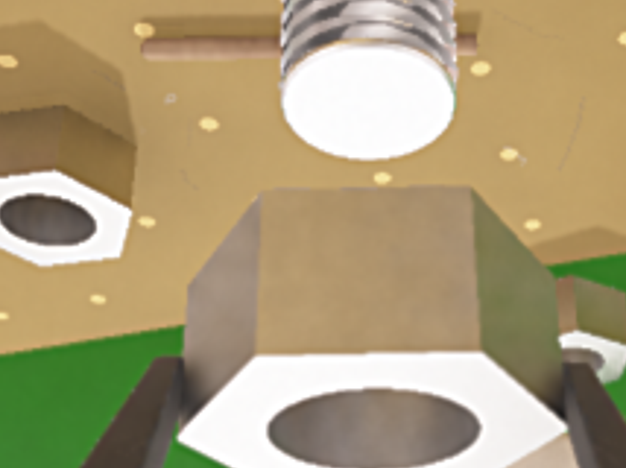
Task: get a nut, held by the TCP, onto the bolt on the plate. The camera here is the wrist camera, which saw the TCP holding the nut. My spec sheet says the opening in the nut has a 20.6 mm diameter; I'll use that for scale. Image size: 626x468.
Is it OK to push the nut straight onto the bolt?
Yes. It's lined up and straight, so guide it straight on.
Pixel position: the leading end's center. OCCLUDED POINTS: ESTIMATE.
[371, 278]
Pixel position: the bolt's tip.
[369, 106]
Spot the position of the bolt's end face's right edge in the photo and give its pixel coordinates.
[451, 106]
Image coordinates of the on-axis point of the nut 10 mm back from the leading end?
[372, 367]
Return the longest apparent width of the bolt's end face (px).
166
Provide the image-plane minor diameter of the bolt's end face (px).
107
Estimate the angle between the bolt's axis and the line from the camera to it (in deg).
51
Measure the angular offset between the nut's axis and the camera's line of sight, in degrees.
59
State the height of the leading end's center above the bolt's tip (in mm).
22
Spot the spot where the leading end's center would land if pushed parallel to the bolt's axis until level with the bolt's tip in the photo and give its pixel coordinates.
[369, 107]
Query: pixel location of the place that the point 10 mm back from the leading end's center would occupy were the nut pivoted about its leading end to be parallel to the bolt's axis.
[372, 367]
